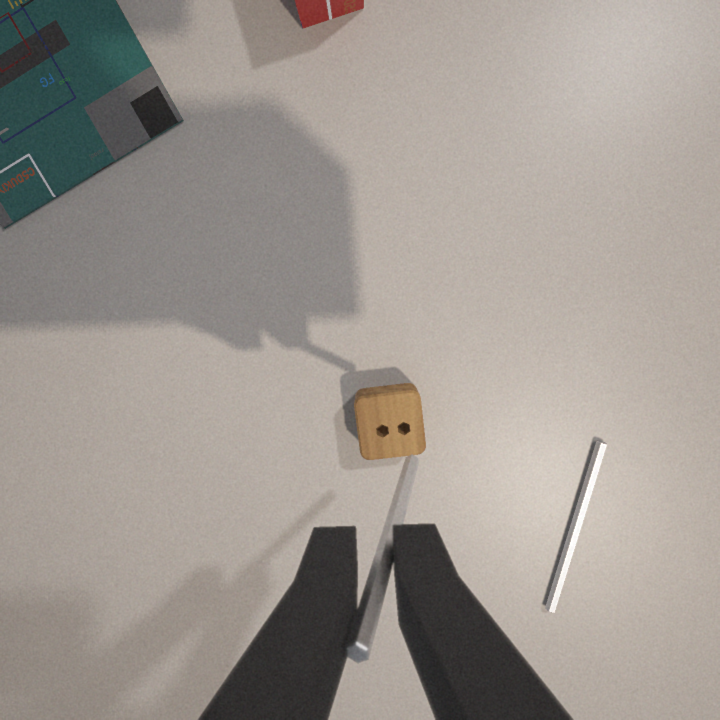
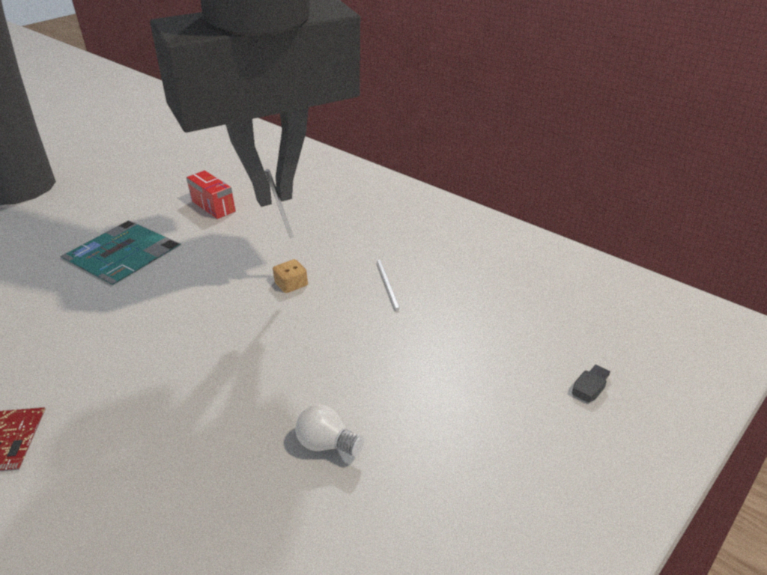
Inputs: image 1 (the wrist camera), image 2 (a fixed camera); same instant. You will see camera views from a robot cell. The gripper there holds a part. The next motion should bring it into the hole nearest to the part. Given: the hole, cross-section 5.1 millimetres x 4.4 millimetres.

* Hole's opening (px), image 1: [403, 428]
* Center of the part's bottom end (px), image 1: [412, 460]
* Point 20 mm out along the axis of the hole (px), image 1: [407, 445]
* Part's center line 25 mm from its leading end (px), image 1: [399, 504]
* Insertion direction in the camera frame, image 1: [0.02, -0.14, 0.99]
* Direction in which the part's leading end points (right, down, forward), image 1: [0.22, -0.25, 0.94]
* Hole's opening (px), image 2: [295, 267]
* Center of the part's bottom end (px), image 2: [291, 236]
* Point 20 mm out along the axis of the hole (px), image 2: [292, 248]
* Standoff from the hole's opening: 3.2 cm
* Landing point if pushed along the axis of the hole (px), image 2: [295, 267]
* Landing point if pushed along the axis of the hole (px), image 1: [405, 430]
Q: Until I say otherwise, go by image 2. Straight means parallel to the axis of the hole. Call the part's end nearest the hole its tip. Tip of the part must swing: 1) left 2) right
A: 1
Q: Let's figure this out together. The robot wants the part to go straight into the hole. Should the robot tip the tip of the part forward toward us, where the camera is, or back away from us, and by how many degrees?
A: Forward toward us, 10 degrees.
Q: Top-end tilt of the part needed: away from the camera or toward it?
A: The top end needs tilting 10° away from the camera.
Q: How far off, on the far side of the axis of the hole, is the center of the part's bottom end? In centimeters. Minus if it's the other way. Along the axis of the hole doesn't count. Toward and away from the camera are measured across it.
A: -0.1
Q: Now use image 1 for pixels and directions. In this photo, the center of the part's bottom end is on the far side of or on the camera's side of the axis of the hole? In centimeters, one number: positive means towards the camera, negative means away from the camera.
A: -0.1
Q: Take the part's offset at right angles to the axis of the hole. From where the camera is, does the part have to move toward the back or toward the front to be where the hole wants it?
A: front
